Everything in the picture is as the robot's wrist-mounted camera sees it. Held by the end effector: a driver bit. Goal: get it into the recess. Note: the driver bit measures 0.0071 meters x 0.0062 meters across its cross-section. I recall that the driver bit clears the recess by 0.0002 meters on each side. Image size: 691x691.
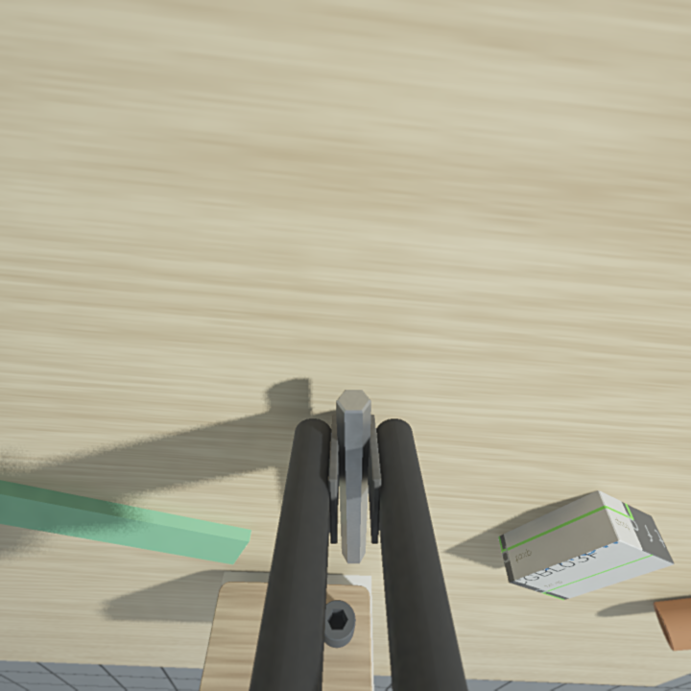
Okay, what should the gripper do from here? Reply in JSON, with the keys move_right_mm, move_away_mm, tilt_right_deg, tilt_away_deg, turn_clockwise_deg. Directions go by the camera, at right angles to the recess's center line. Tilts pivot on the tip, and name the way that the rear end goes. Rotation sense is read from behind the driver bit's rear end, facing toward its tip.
{"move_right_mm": -2.9, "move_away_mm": -6.6, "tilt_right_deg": 3, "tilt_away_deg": -2, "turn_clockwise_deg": 1}
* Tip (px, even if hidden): (353, 553)
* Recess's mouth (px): (337, 619)
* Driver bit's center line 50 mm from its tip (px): (353, 455)
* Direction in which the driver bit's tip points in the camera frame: [0.01, 0.74, 0.67]
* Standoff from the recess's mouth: 4.08 cm
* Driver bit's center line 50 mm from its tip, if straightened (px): (364, 462)
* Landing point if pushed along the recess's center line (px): (347, 600)
